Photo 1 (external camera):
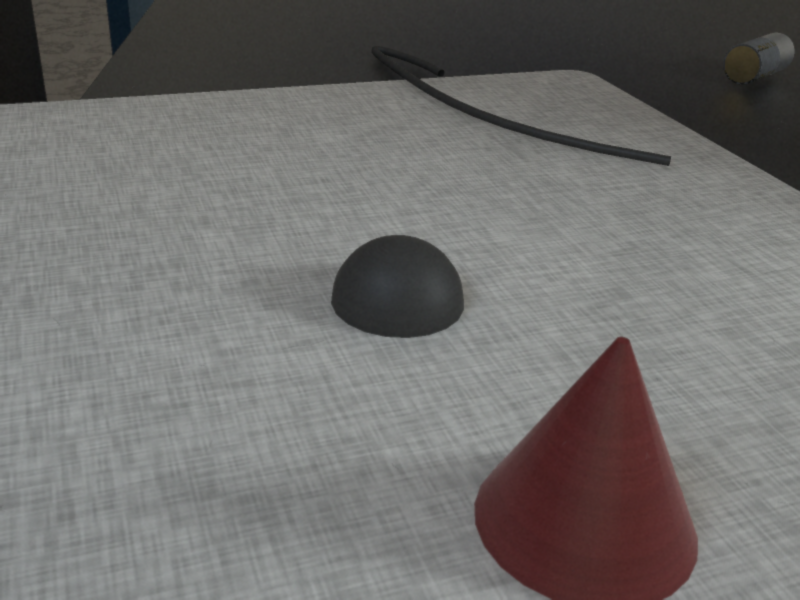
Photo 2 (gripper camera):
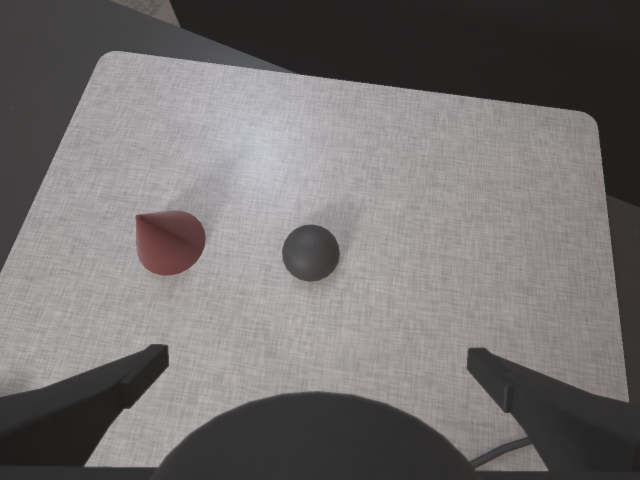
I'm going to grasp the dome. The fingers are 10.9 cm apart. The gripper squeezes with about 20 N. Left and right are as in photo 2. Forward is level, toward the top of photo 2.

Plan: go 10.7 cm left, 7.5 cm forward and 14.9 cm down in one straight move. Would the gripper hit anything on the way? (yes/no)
yes
